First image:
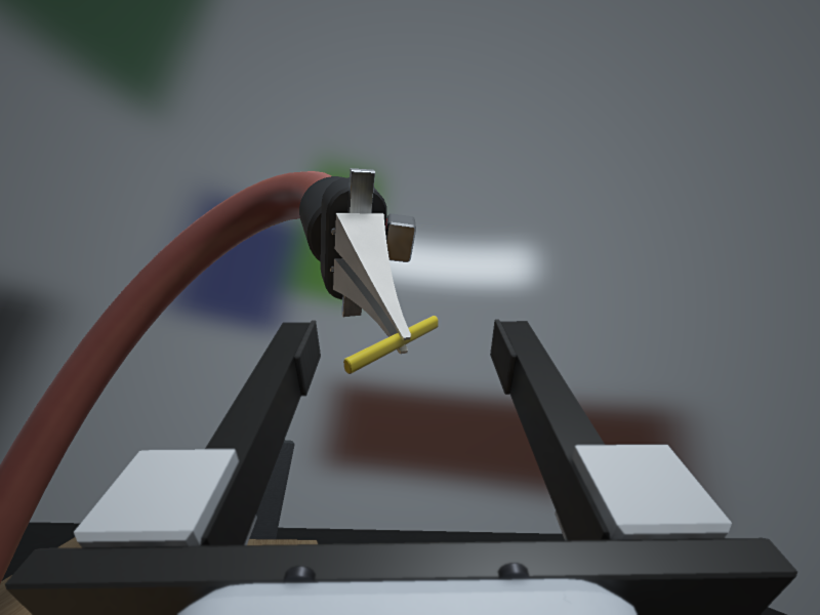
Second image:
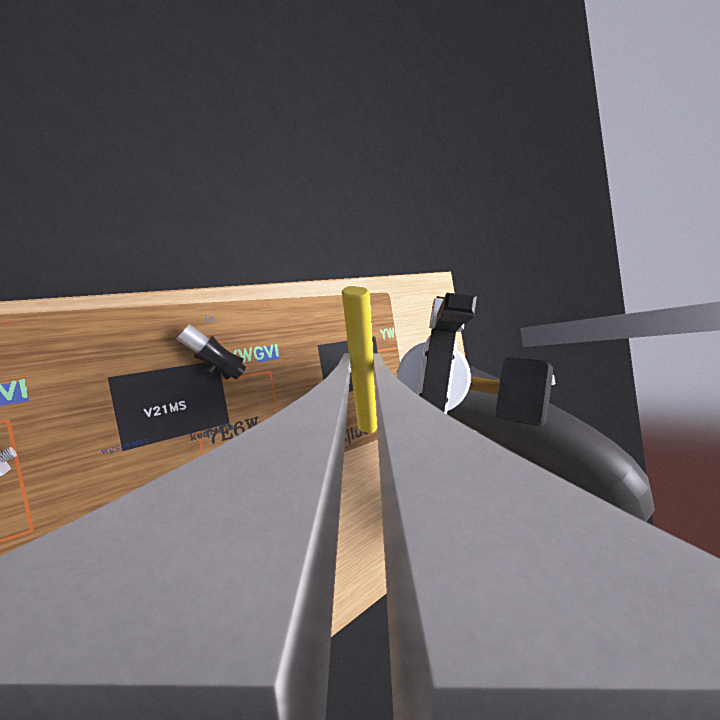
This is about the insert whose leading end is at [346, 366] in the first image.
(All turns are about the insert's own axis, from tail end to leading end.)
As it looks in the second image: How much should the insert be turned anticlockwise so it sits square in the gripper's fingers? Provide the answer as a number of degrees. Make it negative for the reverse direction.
18
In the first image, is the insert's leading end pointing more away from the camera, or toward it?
toward
